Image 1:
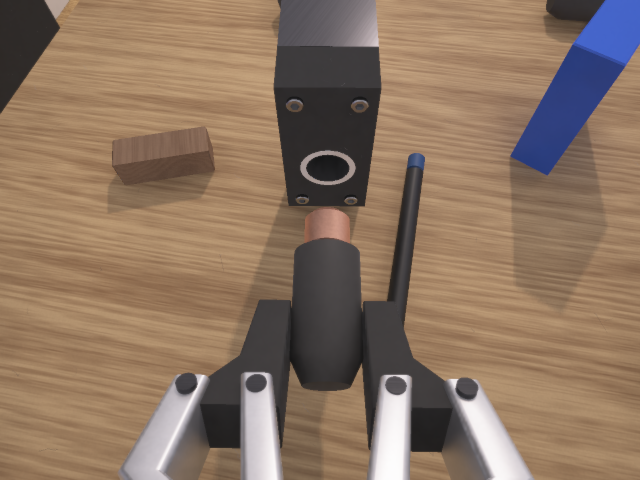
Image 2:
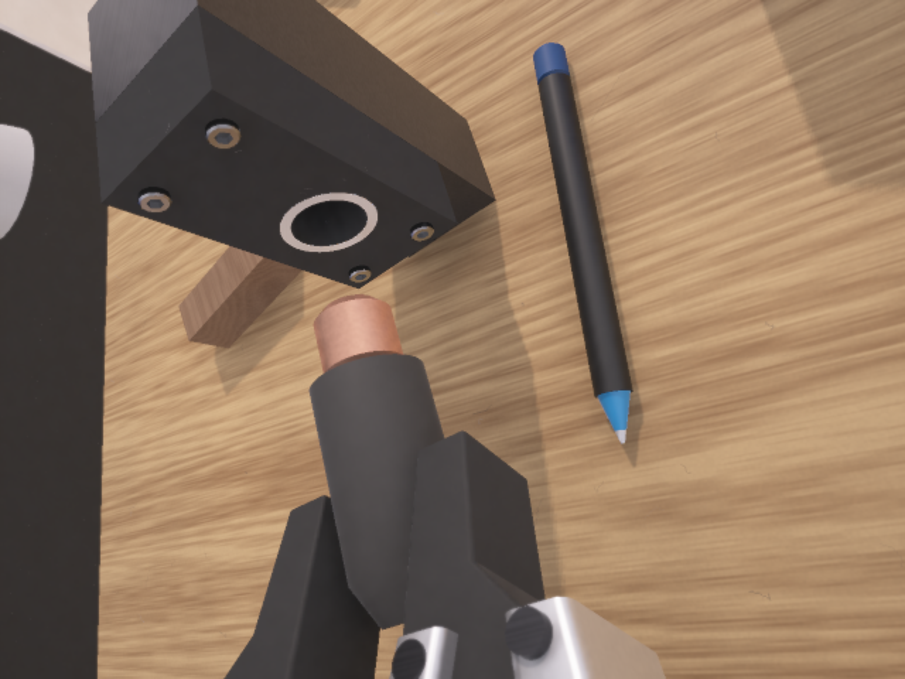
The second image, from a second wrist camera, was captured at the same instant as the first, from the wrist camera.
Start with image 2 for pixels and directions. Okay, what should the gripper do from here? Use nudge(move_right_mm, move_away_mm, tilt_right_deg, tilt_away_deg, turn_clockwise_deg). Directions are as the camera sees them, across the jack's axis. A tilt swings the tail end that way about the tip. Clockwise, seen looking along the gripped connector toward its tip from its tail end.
nudge(-0.1, -0.2, 0, 0, 0)
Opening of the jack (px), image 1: (327, 168)
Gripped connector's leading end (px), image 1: (327, 215)
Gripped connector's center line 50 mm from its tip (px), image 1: (326, 377)
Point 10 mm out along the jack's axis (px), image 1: (327, 193)
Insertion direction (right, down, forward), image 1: [0.02, -0.88, 0.48]
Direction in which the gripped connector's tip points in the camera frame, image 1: [0.01, -0.88, 0.48]
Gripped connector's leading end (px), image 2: (350, 308)
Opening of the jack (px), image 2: (329, 224)
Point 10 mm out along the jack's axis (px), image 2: (340, 269)
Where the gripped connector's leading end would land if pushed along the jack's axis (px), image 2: (330, 224)
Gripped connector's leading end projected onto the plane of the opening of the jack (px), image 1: (327, 169)
